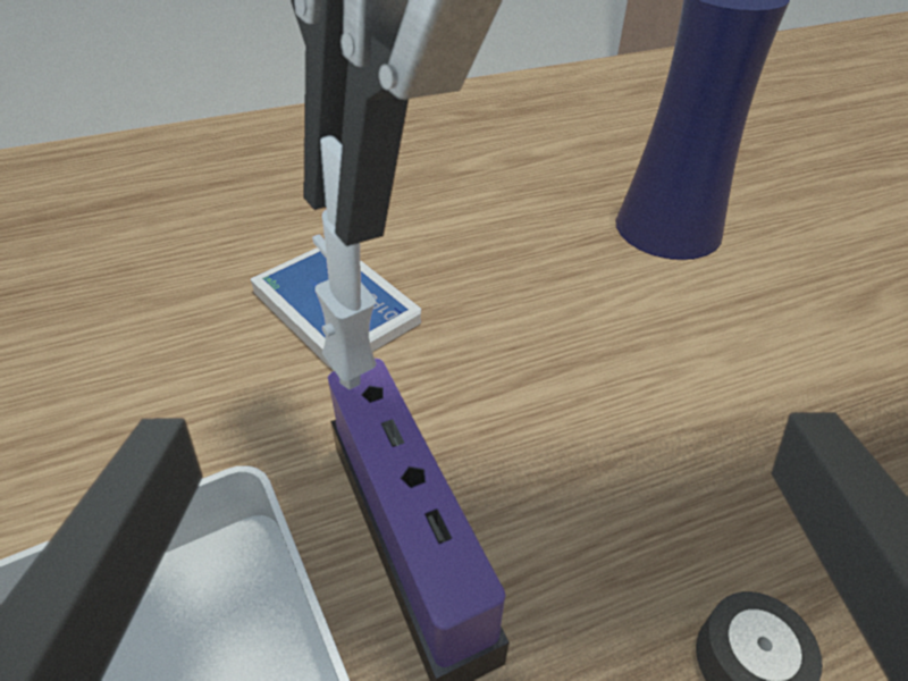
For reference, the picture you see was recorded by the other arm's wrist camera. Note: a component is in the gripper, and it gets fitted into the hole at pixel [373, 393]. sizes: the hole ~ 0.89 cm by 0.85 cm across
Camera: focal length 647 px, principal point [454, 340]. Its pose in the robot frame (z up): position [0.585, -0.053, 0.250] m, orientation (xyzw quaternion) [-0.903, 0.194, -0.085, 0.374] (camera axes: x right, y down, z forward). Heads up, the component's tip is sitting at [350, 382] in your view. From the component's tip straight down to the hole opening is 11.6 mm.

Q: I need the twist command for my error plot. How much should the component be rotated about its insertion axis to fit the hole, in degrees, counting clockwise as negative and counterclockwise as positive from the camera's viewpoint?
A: -12°
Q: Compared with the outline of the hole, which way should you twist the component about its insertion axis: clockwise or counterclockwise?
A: Twist it clockwise.
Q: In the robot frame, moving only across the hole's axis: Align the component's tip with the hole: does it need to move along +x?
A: Yes
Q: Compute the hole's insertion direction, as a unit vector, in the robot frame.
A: [0.00, 0.00, -1.00]
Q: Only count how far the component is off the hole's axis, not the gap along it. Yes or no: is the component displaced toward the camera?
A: Yes
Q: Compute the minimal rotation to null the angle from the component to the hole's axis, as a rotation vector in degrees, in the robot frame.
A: [-6, -2, 0]
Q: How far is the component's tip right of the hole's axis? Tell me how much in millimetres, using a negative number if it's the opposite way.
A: -7.9
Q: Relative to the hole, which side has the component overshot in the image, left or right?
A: Left
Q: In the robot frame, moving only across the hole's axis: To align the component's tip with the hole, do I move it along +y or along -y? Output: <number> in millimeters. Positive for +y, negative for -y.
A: 0.7
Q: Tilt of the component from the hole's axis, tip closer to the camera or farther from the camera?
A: Farther
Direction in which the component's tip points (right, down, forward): [-0.09, 0.64, 0.76]
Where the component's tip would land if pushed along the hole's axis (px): [353, 401]
